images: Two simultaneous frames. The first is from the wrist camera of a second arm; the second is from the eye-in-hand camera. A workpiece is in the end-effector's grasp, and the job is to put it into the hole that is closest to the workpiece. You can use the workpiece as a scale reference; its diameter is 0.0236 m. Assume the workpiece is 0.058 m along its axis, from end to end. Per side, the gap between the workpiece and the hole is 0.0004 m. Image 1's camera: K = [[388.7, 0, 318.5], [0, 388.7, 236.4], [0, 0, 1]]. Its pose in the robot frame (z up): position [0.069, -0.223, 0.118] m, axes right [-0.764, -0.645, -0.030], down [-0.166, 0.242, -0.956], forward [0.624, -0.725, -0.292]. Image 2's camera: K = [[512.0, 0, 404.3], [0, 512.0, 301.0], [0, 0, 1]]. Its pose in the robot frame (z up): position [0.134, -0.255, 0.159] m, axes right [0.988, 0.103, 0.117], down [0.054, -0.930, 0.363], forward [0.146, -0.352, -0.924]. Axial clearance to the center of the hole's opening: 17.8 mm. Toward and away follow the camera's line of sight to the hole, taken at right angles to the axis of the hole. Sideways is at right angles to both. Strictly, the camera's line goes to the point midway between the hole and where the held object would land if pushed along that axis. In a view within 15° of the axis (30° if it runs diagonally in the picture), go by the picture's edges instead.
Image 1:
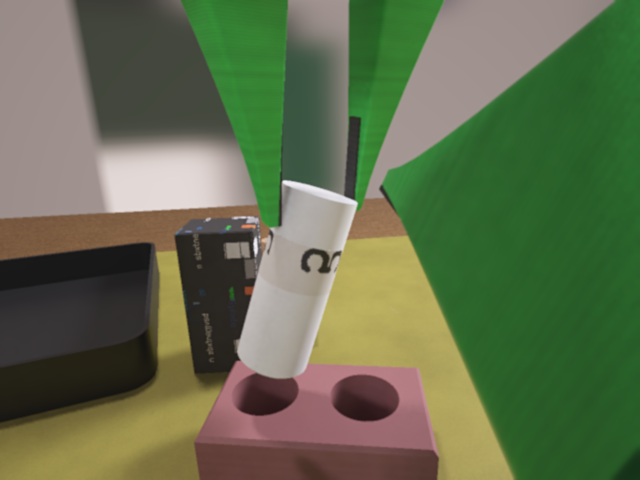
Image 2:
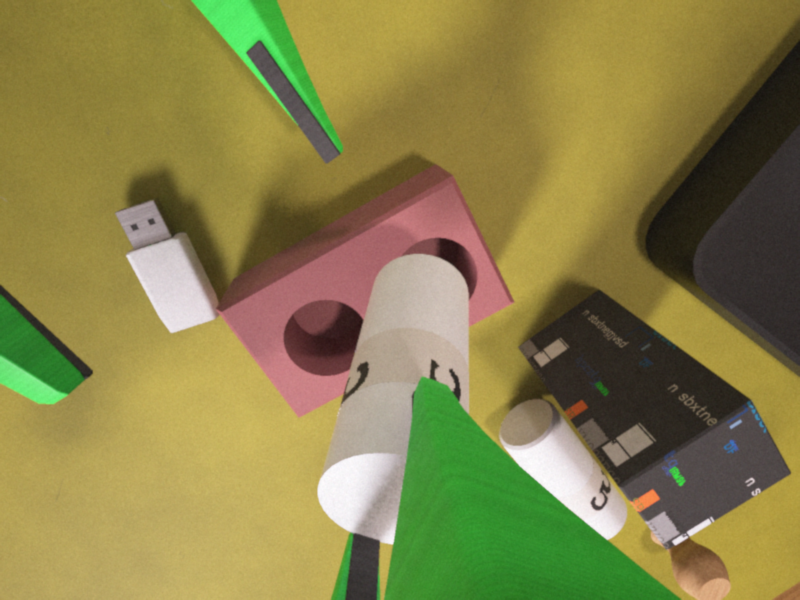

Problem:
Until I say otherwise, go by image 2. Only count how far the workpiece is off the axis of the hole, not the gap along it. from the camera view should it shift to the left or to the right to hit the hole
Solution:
to the right

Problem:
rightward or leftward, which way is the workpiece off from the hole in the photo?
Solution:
leftward

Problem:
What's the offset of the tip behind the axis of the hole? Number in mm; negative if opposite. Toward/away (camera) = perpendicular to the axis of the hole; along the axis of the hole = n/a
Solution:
-5.4

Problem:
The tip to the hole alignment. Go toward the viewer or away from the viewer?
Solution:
Away

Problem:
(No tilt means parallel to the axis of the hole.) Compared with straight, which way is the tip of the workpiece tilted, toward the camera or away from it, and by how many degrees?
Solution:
Toward the camera, 8°

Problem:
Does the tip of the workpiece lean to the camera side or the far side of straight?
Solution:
It leans to the camera side, by 8°.

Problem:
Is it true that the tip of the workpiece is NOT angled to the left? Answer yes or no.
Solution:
yes
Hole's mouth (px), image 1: (265, 391)
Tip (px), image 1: (271, 358)
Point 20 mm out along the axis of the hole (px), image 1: (261, 343)
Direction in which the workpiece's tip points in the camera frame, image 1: [-0.28, 0.94, 0.21]
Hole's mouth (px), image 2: (435, 279)
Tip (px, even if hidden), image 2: (420, 293)
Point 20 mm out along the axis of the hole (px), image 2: (449, 305)
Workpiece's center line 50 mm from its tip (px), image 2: (398, 459)
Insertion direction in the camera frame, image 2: [-0.12, -0.36, 0.92]
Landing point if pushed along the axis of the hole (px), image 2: (411, 271)
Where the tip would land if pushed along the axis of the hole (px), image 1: (275, 403)
